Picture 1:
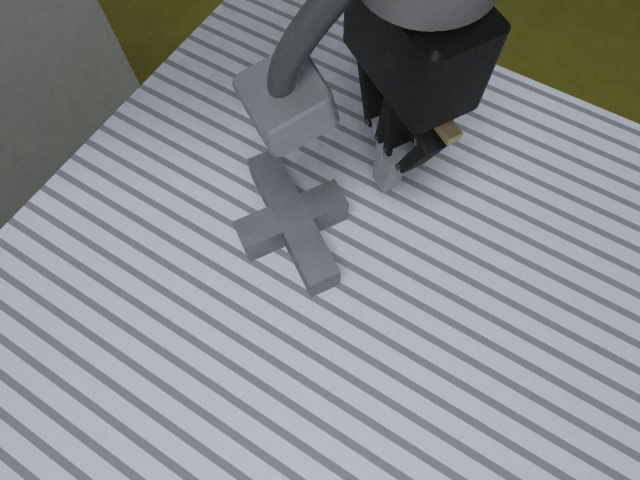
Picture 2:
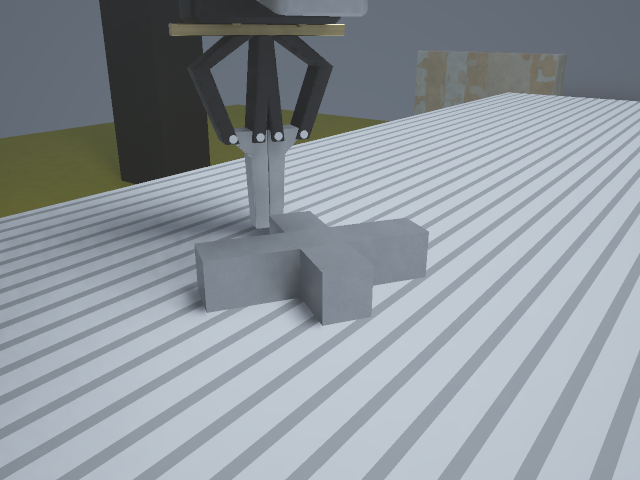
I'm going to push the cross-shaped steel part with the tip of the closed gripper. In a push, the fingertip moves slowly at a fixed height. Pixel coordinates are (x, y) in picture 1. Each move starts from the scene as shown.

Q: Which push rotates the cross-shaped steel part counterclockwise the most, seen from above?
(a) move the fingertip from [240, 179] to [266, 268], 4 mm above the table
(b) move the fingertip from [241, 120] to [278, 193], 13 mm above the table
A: (a)

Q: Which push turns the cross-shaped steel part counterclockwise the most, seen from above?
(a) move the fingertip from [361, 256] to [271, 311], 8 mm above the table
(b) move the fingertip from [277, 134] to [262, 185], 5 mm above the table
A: (b)

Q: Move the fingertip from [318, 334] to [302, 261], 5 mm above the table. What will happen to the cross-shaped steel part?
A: It slides along with almost no turn.

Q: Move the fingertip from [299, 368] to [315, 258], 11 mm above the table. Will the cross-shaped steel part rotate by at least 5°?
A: Yes

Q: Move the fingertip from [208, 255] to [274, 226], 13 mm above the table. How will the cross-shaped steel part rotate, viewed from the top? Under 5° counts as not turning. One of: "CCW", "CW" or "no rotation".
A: no rotation

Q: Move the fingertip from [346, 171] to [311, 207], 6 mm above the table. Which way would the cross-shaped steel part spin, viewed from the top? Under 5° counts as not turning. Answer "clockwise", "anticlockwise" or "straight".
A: clockwise

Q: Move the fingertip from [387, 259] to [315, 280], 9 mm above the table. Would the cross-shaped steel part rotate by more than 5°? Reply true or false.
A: true

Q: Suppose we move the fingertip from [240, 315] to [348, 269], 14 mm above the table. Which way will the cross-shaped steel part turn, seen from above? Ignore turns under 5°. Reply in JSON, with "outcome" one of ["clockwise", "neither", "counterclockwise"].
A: {"outcome": "counterclockwise"}

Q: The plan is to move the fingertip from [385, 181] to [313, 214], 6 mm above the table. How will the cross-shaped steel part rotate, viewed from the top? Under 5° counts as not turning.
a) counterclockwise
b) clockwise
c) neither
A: c

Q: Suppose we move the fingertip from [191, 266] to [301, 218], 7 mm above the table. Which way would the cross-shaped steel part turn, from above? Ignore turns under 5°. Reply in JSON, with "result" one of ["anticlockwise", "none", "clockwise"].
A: {"result": "none"}

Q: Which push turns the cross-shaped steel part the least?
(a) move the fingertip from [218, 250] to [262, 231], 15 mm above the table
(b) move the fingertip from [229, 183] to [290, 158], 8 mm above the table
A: (a)

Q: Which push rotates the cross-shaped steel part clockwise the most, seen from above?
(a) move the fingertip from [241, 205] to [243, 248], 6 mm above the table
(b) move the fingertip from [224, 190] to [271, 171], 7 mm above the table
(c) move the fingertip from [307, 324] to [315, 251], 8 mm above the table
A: (b)
